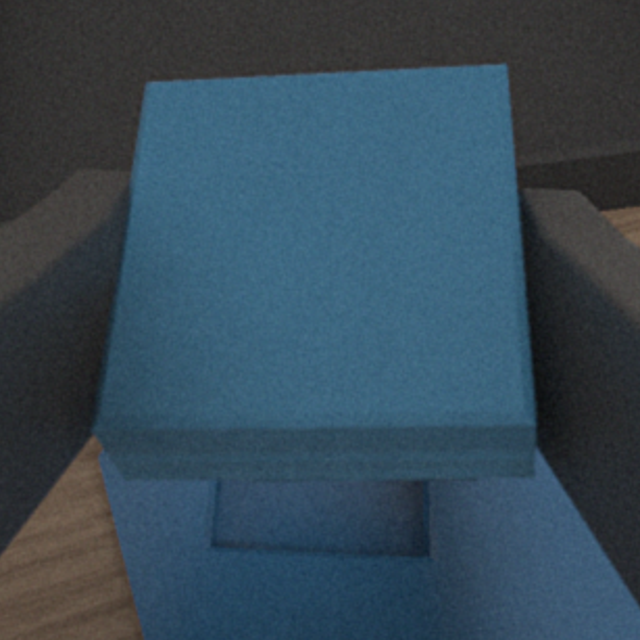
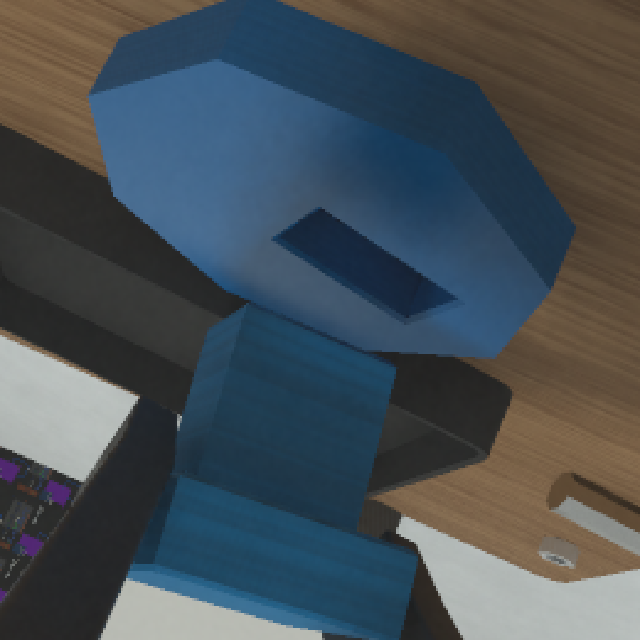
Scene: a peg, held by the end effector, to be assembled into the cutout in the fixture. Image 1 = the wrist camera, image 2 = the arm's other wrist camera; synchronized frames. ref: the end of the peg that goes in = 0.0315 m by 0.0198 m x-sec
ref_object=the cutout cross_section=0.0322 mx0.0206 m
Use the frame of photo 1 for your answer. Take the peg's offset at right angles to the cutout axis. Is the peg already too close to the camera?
No
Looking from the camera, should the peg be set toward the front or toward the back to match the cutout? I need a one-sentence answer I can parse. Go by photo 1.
It should be set toward the front.
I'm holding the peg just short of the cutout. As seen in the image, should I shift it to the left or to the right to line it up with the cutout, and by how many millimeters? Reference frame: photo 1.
To the left, 4.9 mm
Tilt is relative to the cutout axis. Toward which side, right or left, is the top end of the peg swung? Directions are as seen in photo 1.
left
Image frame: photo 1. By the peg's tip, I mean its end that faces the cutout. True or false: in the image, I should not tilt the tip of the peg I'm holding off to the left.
False
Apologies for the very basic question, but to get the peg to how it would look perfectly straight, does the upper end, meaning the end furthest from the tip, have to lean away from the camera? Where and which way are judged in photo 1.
Yes
